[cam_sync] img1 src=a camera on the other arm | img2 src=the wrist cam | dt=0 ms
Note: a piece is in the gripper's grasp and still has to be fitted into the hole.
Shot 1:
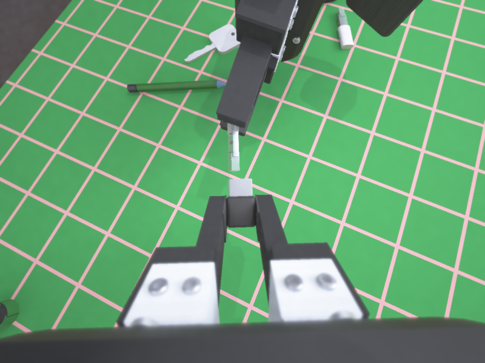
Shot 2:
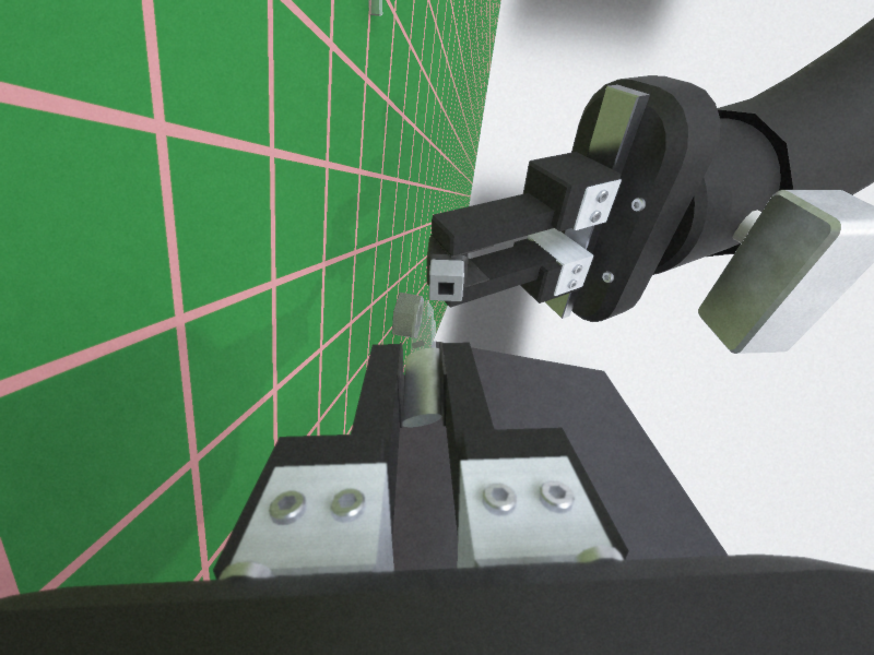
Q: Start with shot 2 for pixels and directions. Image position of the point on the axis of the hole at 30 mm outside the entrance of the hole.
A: (442, 353)
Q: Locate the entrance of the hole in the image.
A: (446, 288)
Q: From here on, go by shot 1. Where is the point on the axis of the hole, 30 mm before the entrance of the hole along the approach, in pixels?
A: (238, 125)
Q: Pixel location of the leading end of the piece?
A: (233, 171)
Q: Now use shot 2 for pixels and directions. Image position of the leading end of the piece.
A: (424, 306)
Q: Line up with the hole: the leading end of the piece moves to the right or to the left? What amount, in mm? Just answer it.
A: 7 mm right
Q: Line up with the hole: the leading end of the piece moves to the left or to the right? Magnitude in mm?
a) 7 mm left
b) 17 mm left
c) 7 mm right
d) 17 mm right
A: c
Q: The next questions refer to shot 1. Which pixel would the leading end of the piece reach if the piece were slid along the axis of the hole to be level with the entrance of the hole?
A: (234, 181)
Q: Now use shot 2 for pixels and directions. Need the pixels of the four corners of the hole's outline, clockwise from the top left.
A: (438, 282), (453, 282), (453, 294), (438, 294)
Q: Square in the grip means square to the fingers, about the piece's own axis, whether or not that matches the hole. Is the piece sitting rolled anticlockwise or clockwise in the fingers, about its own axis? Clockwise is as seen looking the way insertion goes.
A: Anticlockwise
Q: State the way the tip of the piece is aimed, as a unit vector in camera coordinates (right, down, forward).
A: [0.00, -0.70, 0.71]
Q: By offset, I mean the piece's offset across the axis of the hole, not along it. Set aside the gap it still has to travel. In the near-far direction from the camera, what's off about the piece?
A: It's too far from the camera.
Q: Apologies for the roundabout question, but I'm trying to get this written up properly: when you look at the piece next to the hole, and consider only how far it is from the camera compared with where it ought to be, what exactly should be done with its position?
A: Move it closer to the camera
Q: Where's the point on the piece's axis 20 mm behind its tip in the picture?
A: (423, 350)
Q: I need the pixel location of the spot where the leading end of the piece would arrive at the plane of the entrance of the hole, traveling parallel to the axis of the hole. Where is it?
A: (425, 295)
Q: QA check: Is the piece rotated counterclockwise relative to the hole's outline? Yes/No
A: Yes
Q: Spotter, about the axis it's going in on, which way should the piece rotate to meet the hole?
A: Clockwise
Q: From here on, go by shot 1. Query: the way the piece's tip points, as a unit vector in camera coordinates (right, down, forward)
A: [0.03, 1.00, -0.06]
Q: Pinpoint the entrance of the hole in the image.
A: (240, 180)
